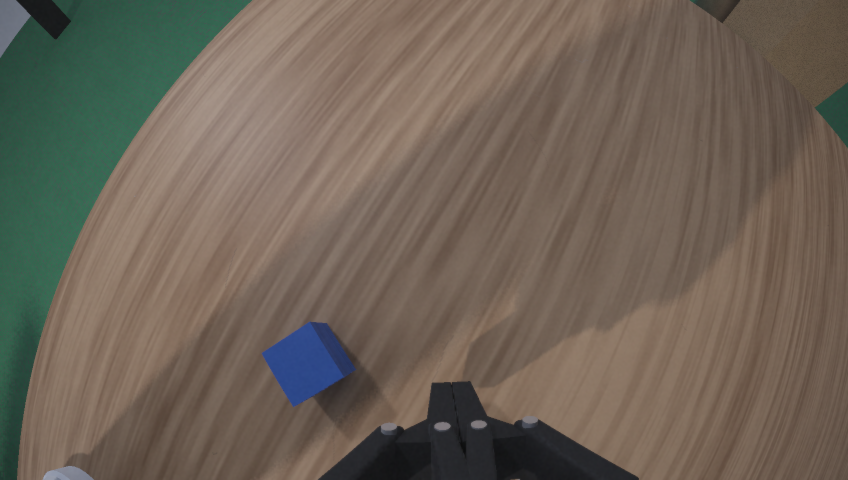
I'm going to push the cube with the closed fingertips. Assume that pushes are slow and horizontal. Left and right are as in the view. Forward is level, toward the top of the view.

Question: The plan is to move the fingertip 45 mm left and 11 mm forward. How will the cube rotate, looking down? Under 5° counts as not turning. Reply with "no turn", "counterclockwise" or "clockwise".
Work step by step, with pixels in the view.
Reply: The push goes from [451, 400] to [337, 371].
In the view, it goes mostly left.
The center of mass is at [310, 362].
The push's line passes through the center of mass.
Pushing left, through the center of mass, slides it with almost no turn.
Answer: no turn

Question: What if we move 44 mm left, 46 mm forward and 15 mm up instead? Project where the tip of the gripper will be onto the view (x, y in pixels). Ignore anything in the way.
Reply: [331, 279]

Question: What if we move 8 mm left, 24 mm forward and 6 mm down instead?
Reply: [431, 341]
